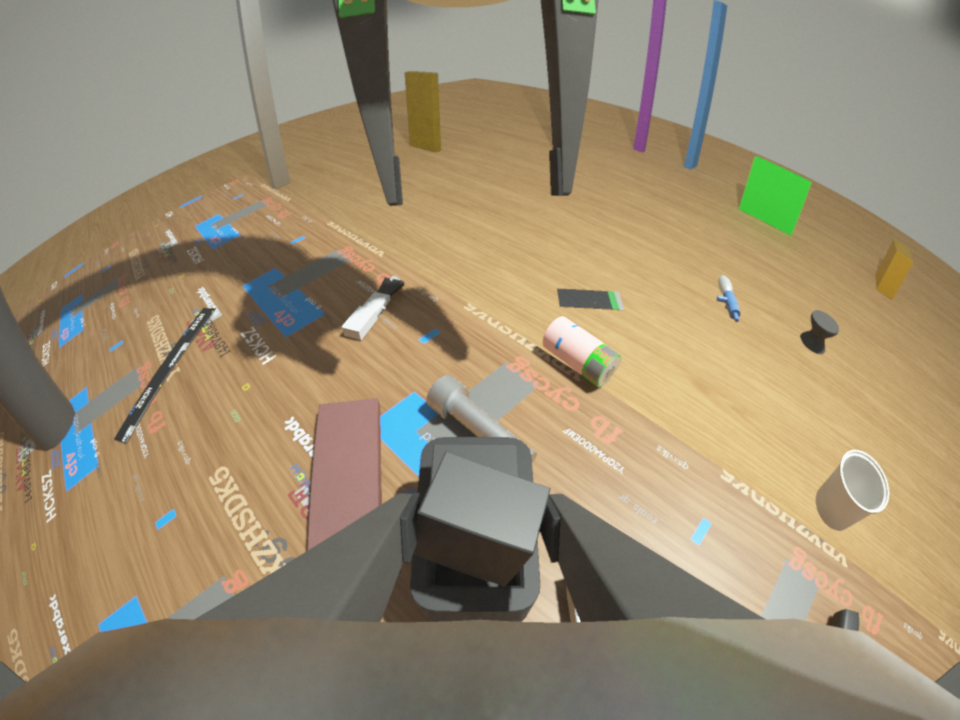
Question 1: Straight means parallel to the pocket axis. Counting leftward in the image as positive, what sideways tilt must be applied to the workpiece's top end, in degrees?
9°

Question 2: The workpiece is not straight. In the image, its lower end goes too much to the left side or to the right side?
left

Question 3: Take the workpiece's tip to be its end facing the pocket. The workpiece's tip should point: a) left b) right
b

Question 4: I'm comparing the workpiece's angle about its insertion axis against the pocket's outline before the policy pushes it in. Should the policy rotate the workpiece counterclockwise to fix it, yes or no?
Yes.

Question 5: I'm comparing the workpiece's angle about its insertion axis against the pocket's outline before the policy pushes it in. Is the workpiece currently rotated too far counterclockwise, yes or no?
No.

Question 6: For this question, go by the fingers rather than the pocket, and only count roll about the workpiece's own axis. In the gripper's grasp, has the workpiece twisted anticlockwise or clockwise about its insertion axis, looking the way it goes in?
Clockwise

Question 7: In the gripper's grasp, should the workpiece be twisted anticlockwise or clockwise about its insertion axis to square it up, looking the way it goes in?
Anticlockwise

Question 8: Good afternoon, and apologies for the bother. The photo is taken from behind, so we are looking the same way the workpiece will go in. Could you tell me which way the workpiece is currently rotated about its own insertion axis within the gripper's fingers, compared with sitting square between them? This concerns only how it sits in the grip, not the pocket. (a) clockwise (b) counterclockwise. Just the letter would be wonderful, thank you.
a

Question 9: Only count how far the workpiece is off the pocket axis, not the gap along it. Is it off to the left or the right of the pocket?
left

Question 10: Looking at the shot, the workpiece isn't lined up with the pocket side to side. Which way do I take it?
Right

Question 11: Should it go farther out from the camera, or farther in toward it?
Farther in toward the camera, 1.0 mm.

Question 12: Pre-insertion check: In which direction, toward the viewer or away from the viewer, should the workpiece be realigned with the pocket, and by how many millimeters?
Toward the viewer, 1.0 mm
